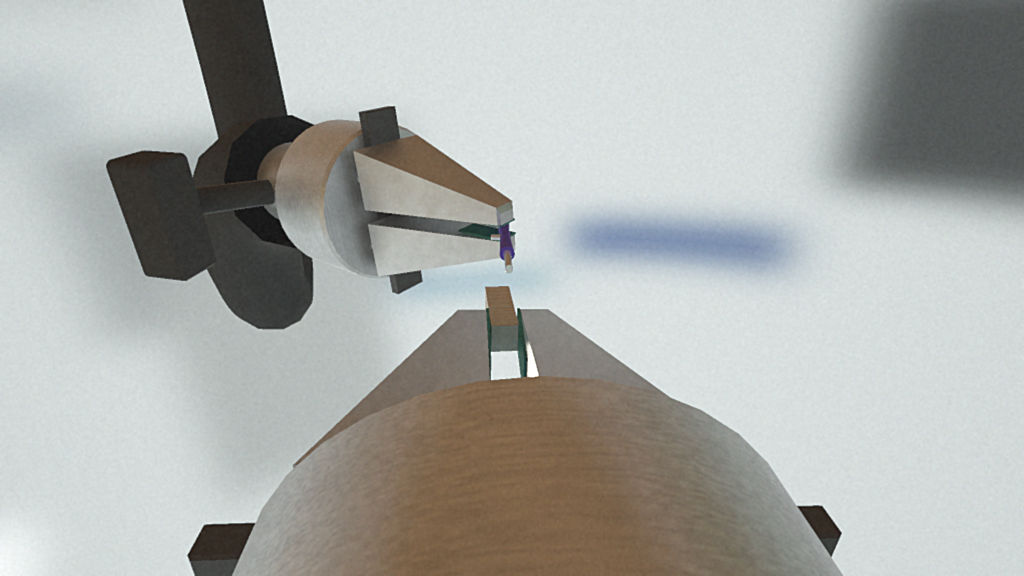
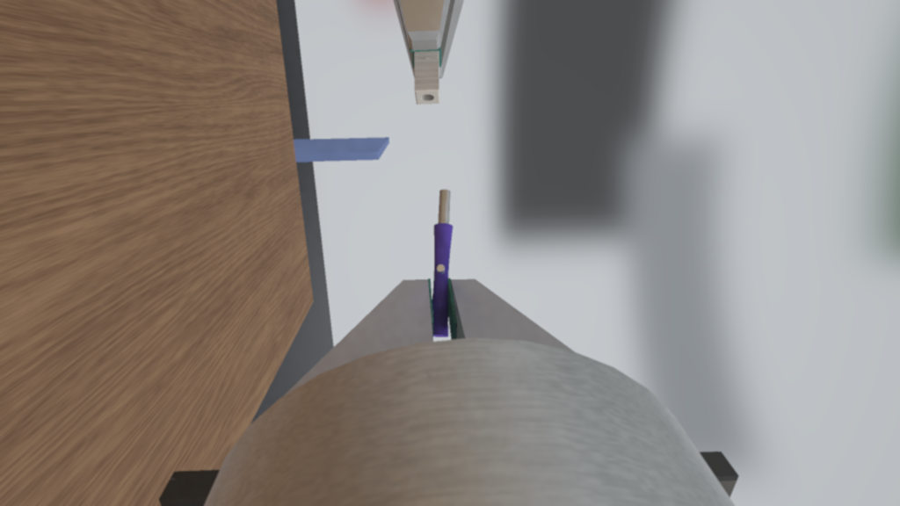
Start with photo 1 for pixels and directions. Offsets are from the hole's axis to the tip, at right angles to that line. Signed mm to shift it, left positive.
6 mm

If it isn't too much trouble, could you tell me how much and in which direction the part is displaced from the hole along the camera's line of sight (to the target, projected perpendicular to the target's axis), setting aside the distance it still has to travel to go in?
7 mm away from the camera

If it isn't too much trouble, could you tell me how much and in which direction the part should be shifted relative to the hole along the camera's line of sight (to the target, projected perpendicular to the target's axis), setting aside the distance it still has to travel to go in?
7 mm toward the camera

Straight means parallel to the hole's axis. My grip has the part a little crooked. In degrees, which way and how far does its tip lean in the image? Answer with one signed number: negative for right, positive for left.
4°

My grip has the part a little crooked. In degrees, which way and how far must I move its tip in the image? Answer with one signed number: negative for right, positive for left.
-4°

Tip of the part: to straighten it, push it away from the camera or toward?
Toward
